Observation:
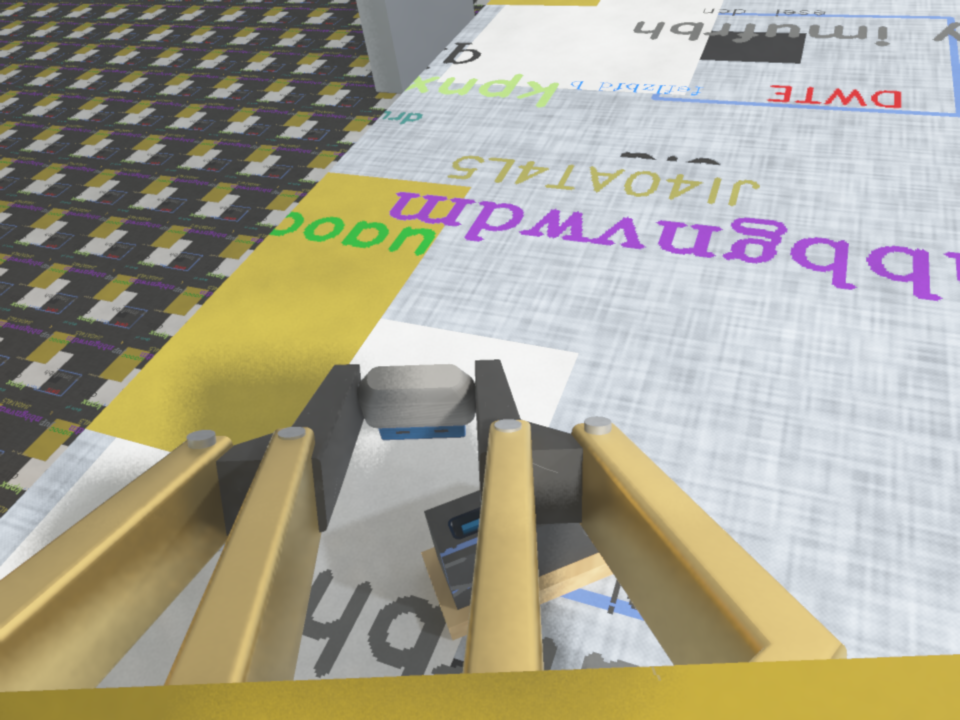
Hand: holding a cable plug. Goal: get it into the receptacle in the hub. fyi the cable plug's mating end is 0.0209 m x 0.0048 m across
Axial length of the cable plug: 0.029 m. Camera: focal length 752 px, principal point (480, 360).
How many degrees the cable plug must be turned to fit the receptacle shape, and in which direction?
19° counterclockwise
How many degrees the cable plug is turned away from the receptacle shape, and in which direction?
19° clockwise
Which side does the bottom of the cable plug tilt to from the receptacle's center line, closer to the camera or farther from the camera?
farther
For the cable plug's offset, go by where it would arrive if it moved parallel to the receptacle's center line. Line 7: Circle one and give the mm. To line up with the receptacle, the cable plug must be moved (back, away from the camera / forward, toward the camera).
Forward, toward the camera, 17 mm
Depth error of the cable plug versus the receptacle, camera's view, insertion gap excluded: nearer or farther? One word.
farther
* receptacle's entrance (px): (493, 514)
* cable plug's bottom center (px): (423, 430)
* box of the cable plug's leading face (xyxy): [380, 420, 466, 440]
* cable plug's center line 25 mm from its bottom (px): (415, 384)
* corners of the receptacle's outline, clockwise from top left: (449, 521), (529, 491), (537, 506), (456, 537)
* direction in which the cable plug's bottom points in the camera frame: [0.00, 0.48, 0.88]
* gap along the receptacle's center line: 17 mm
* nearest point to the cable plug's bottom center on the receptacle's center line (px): (485, 471)
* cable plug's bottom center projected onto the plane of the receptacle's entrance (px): (434, 472)
